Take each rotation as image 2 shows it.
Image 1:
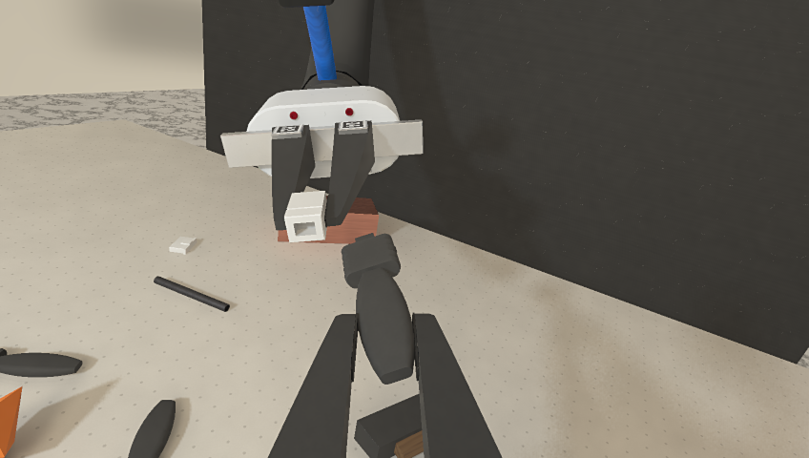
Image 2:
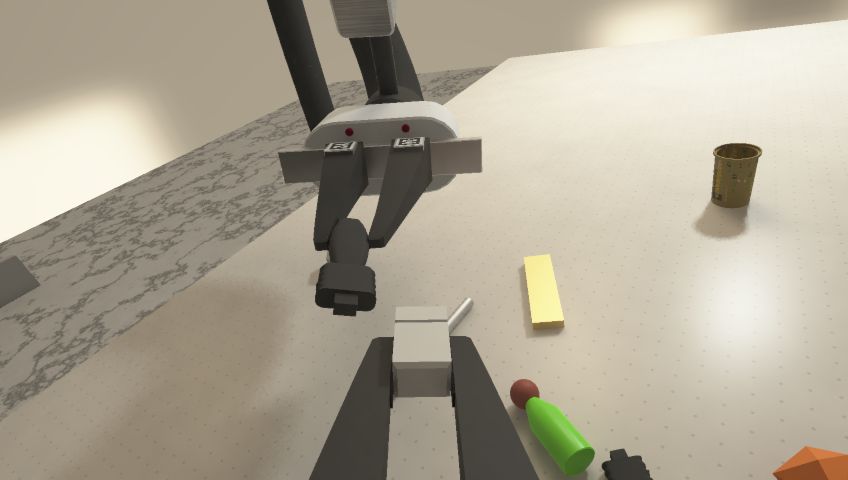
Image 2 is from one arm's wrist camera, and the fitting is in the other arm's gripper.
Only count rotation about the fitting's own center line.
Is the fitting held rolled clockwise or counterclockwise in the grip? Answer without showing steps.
clockwise
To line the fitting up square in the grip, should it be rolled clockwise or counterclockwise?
counterclockwise
